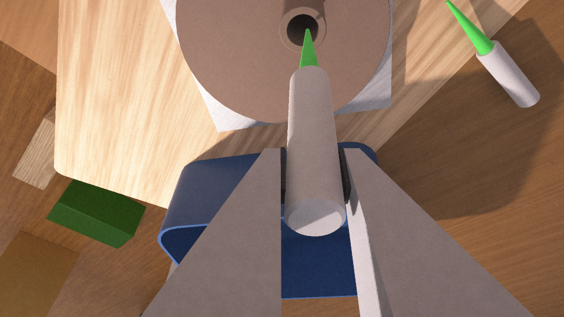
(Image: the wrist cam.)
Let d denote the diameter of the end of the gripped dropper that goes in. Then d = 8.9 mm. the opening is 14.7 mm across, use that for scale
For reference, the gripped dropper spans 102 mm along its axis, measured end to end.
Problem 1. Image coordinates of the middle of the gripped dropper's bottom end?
(307, 30)
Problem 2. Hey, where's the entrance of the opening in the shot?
(302, 30)
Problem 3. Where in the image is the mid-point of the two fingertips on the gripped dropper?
(311, 154)
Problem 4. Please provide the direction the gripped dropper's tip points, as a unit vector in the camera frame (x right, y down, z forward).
[0.05, -0.70, 0.71]
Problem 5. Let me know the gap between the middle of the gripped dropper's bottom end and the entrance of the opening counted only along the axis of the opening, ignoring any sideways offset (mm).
3.1 mm
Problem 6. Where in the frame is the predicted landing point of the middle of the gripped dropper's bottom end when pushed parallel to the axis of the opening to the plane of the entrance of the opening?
(307, 27)
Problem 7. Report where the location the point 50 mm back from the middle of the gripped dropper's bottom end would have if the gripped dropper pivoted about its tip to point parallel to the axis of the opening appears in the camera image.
(309, 91)
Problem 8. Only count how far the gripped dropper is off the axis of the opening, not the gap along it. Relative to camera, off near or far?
Near
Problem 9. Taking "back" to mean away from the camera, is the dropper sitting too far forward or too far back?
too far forward
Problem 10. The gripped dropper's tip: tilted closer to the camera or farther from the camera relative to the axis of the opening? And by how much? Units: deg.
0°
